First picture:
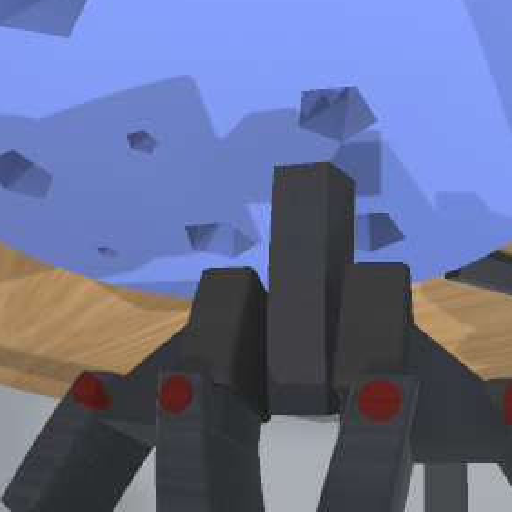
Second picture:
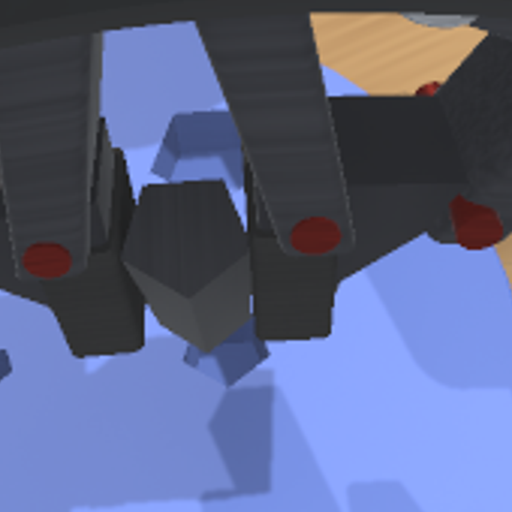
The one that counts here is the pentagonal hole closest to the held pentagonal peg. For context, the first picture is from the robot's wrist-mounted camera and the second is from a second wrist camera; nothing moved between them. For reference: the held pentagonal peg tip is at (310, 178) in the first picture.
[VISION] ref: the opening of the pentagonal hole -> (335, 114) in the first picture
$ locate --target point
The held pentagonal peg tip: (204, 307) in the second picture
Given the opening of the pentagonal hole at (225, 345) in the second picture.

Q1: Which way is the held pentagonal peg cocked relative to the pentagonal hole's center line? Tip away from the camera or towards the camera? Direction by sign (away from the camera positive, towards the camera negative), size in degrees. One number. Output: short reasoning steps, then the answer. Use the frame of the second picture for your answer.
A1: If it were straight, the held pentagonal peg would be seen about 28° from end-on
It's seen about 13° from end-on
Its rear end leans 28 - 13 = 15° towards the camera, so its tip points away from the camera
=> 15
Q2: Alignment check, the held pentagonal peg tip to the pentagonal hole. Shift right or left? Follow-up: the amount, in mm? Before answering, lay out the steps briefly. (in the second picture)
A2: Tip at (204, 307), pentagonal hole at (225, 345)
Gap along the axis ≈ 13.4 mm
Pushed straight in, it lands at (211, 345)
Its miss has a component of 14.4 px left
Scale that way ≈ 6.41 px/mm
Offset = 14.4 / 6.41 = 2.2 mm
=> 2.2 mm right
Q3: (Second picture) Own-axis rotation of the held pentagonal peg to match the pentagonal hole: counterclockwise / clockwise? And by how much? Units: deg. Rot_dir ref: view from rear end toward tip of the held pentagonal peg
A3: 0°
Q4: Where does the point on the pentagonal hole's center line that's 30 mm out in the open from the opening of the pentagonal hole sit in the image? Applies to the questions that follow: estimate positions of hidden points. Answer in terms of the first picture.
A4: (313, 278)
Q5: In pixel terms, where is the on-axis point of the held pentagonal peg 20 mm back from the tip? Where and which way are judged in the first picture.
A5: (306, 312)
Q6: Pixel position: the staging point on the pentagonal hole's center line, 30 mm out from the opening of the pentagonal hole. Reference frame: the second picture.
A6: (212, 244)
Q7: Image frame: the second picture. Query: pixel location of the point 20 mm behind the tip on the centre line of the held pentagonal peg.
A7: (194, 269)
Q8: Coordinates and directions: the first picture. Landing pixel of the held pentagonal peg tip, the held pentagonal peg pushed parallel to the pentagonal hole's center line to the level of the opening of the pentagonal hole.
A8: (321, 115)
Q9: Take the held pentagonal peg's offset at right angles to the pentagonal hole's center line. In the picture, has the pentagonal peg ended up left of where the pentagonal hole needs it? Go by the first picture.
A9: Yes
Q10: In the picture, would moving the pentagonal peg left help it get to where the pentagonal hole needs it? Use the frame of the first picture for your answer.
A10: No
